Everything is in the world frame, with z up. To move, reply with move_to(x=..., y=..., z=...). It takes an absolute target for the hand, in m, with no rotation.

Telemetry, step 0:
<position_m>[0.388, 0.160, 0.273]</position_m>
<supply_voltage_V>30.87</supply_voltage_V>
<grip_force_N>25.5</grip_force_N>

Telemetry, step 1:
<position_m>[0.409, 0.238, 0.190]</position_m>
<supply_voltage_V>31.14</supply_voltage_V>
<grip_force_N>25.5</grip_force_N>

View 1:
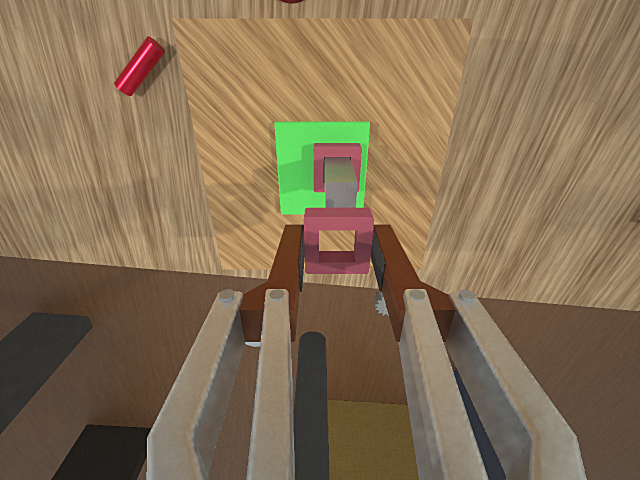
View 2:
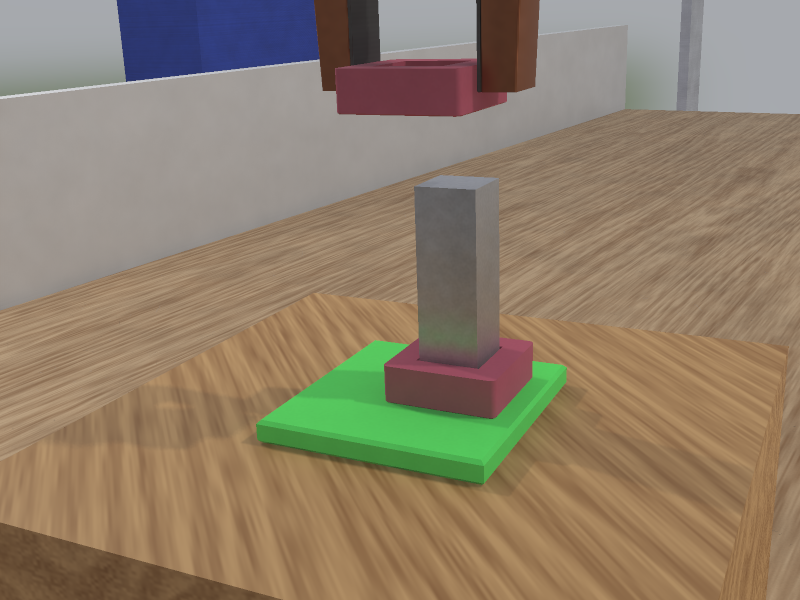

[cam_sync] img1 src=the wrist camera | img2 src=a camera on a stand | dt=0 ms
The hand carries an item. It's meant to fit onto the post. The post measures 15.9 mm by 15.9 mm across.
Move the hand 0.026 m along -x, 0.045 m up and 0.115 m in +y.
move_to(x=0.383, y=0.353, z=0.235)
